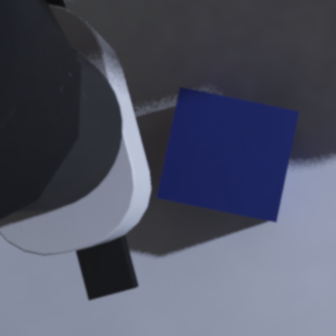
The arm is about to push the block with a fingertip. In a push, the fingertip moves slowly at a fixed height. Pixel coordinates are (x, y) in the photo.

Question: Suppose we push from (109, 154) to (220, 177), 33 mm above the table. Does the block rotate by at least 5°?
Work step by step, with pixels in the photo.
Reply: In the photo, it goes mostly right.
The center of mass is at (230, 157).
The push's line passes below the center of mass.
Pushing right, below the center of mass, turns it counterclockwise.
Answer: Yes.
